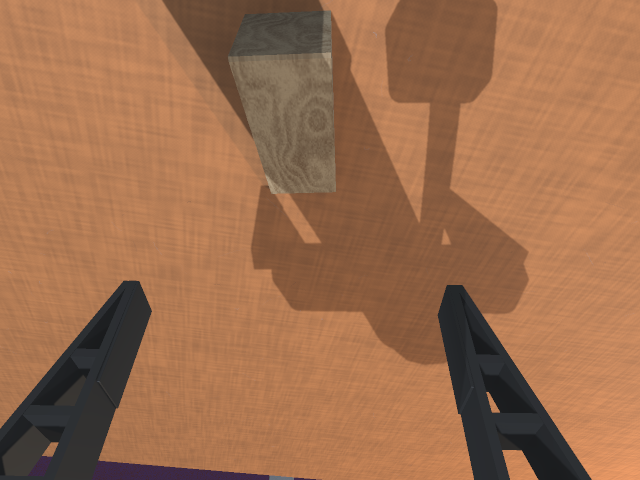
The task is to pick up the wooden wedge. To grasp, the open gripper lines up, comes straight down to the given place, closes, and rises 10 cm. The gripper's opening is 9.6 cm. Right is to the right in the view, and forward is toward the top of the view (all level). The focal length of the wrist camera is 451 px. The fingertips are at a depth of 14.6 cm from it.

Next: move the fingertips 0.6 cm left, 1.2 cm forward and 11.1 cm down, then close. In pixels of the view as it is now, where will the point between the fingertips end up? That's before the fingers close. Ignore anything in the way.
(294, 101)

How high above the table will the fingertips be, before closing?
1.4 cm

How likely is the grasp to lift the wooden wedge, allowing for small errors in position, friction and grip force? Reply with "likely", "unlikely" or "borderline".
likely
